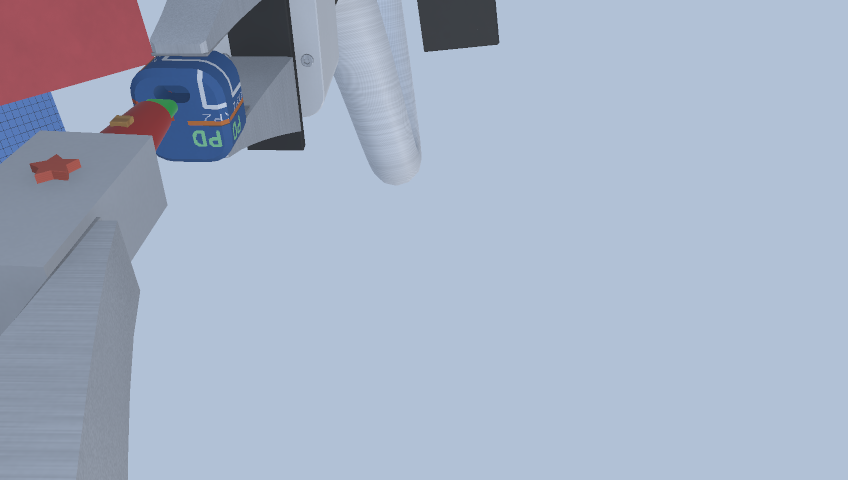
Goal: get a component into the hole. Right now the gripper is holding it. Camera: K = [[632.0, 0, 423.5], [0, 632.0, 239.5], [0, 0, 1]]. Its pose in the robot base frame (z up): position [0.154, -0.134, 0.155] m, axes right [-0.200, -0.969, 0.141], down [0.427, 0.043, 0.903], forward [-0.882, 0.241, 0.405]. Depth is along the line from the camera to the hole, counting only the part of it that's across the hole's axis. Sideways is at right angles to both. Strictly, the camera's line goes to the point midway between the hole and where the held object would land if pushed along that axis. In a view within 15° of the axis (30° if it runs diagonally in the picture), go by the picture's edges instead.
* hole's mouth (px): [171, 94]
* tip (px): [161, 105]
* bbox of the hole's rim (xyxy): [153, 85, 190, 103]
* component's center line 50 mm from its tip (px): [62, 218]
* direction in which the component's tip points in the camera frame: [0.01, -0.57, 0.82]
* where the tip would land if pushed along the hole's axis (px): [171, 94]
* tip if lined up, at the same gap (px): [162, 105]
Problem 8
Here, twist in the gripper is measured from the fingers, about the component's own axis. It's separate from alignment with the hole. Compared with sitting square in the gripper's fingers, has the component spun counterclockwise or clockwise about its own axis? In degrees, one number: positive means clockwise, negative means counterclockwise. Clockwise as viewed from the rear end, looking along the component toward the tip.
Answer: 2
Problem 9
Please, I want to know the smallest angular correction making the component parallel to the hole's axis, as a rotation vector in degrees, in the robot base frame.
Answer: [0, 0, 0]
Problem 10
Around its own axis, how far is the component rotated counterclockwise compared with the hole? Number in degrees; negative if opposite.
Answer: -2
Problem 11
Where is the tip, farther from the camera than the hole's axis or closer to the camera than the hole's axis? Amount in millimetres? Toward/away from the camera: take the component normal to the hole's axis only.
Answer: 0 mm
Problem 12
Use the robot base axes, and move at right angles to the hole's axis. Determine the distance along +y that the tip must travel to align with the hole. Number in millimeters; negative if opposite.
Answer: 0
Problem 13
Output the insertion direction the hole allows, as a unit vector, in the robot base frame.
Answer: [-0.97, 0.16, -0.18]
